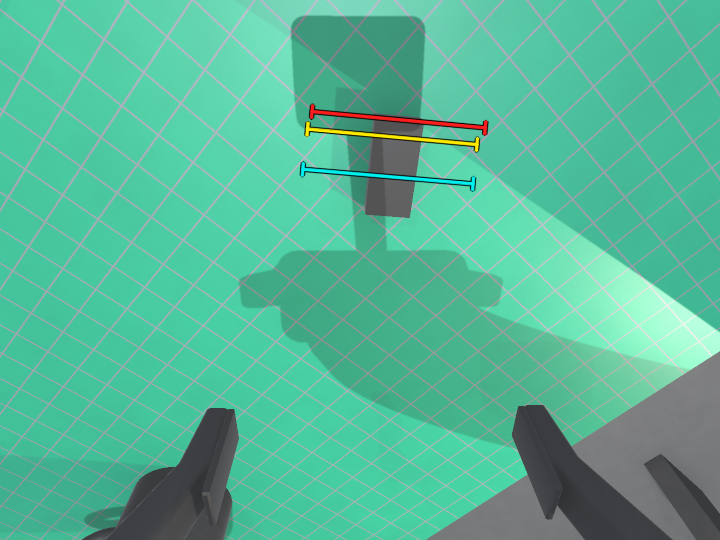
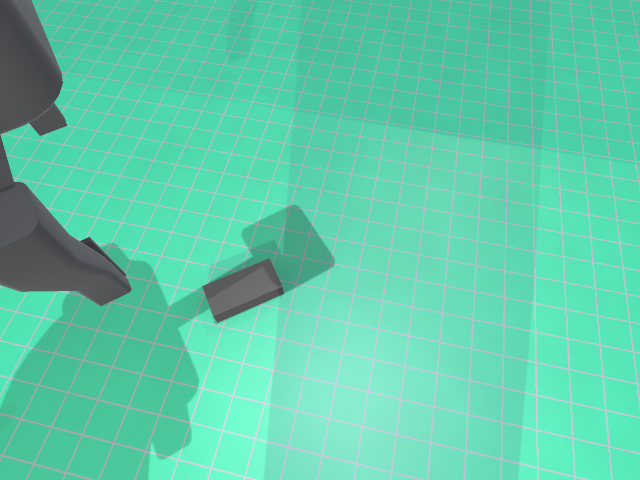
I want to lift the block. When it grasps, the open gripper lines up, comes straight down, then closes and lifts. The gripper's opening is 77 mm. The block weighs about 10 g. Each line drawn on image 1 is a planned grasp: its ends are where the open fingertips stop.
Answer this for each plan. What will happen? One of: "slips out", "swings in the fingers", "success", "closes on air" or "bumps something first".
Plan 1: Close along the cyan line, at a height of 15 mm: closes on air
